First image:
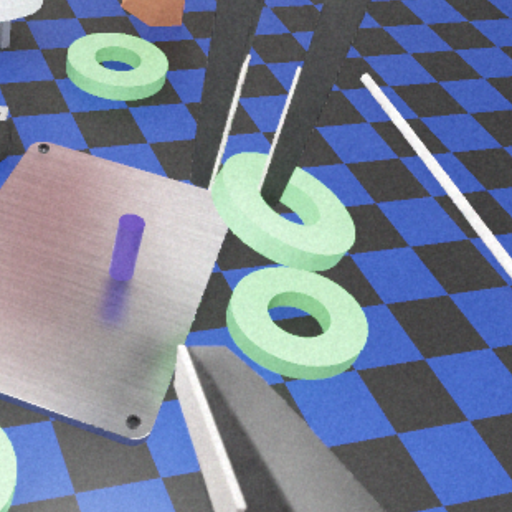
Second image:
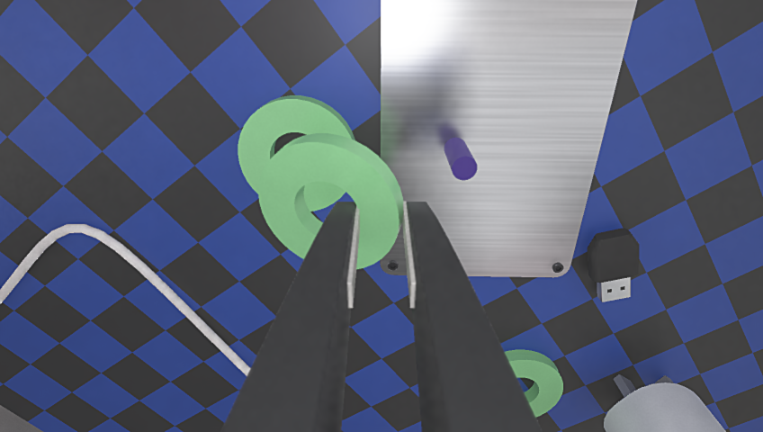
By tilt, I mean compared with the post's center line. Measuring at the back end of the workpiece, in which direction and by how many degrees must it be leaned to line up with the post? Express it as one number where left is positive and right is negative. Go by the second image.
-15°

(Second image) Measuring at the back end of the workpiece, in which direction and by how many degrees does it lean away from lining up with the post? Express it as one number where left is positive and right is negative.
+15°

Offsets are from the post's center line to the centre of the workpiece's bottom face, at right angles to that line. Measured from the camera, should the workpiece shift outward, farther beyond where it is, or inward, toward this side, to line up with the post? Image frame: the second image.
Inward

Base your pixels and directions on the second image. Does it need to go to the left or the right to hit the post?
right

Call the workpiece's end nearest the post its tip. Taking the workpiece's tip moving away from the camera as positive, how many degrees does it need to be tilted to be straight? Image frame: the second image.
5°

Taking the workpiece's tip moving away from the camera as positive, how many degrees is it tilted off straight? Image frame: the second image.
-5°
